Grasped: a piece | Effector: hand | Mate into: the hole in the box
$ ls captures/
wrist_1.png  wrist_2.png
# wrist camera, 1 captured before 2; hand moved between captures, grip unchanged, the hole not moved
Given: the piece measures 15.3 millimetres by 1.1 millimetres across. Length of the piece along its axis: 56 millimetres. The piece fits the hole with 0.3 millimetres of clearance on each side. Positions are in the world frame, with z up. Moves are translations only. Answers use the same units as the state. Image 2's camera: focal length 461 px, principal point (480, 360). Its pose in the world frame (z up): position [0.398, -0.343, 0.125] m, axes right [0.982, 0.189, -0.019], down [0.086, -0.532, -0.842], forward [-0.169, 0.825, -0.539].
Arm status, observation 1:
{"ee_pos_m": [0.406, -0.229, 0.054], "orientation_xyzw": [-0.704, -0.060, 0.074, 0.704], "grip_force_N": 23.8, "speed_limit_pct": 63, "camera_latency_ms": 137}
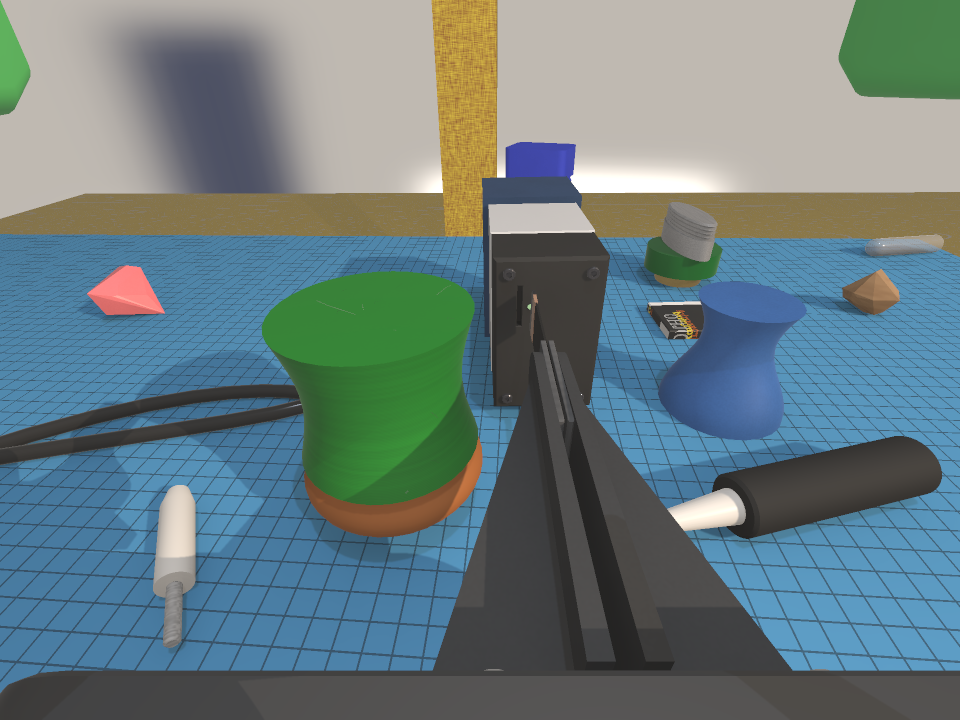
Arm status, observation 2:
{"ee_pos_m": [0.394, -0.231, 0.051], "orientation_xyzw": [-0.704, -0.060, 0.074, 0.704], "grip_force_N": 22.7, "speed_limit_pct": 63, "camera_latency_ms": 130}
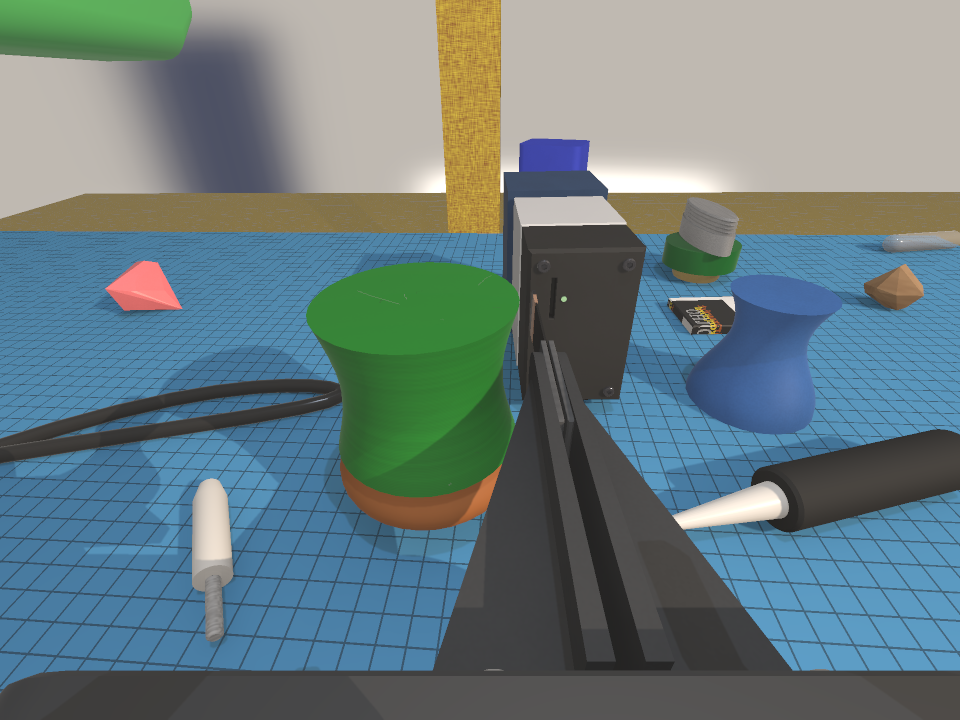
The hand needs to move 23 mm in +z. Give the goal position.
[0.394, -0.231, 0.074]
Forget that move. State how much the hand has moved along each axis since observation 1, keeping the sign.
[-0.012, -0.002, -0.003]
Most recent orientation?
[-0.704, -0.060, 0.074, 0.704]
